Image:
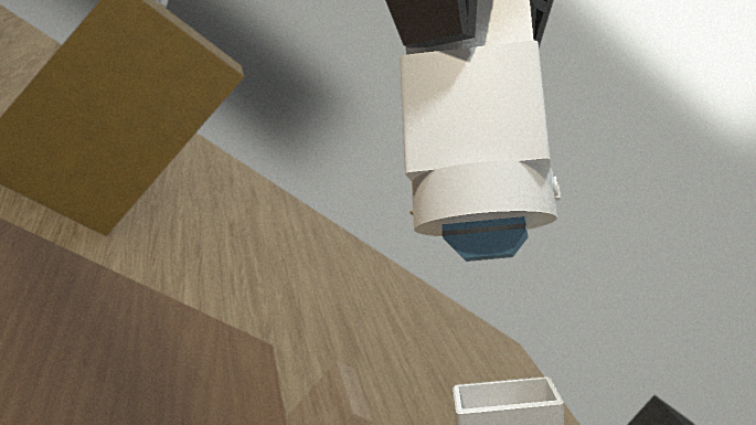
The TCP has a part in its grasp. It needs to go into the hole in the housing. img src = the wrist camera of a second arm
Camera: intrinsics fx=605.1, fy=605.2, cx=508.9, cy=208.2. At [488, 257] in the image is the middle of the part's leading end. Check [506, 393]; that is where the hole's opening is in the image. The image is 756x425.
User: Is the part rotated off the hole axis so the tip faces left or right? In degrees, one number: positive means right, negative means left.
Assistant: 2

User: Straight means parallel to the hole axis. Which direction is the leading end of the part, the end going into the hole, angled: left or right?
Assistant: right

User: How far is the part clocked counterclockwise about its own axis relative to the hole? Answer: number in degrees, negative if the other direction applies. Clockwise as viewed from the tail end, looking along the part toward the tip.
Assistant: -11

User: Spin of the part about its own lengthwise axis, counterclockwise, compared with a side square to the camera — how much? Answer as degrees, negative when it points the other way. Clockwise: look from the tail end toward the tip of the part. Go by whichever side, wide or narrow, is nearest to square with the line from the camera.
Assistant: -6

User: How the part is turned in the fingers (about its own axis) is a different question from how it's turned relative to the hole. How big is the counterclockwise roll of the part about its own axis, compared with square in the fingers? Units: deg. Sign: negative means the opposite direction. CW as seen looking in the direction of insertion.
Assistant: 28

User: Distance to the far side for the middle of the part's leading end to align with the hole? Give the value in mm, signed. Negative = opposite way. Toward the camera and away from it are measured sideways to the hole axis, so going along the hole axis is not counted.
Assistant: -8.9

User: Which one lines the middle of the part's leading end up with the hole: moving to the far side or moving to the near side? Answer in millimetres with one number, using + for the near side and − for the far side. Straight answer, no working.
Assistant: 8.9

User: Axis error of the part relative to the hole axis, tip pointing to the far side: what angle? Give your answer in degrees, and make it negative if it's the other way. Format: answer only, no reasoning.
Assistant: -20
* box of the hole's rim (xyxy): [458, 378, 557, 409]
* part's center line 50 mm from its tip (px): [472, 55]
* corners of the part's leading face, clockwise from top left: [462, 258], [511, 253], [513, 257], [466, 261]
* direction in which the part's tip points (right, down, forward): [0.08, 0.97, -0.22]
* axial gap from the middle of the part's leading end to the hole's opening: 28.3 mm
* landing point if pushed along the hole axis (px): [492, 377]
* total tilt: 20 degrees
